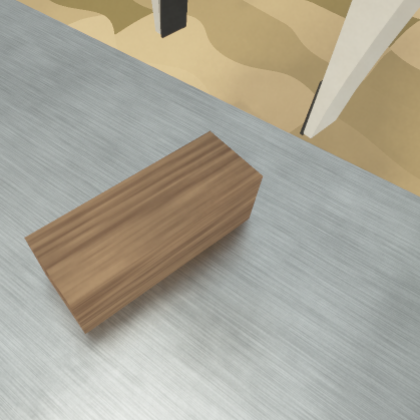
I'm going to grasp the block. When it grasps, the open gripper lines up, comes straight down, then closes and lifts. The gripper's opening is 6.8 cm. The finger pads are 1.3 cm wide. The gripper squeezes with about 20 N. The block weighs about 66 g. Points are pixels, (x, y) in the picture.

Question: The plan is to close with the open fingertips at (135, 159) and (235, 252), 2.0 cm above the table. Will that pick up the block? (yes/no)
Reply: yes
